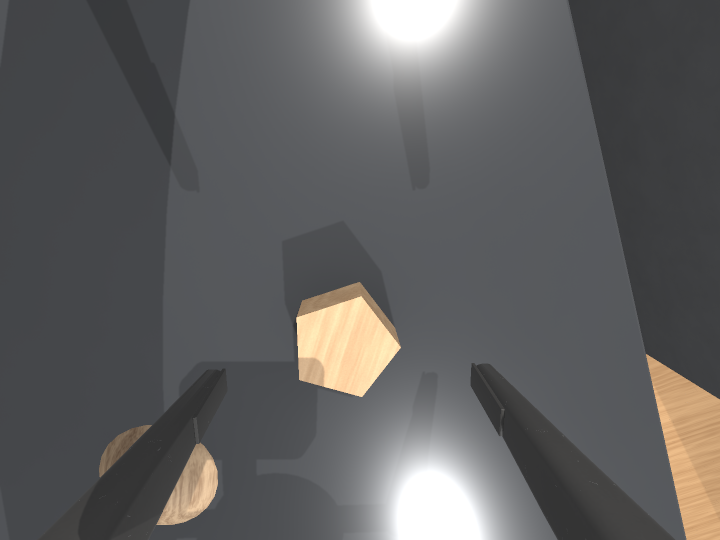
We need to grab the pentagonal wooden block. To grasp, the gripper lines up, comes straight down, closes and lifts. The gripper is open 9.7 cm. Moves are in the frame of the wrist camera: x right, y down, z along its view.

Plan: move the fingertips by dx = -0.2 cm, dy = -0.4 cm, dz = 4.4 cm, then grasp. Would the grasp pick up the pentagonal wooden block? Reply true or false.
true

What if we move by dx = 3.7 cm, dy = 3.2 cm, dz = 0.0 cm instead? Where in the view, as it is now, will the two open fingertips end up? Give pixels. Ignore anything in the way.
(320, 460) and (562, 453)
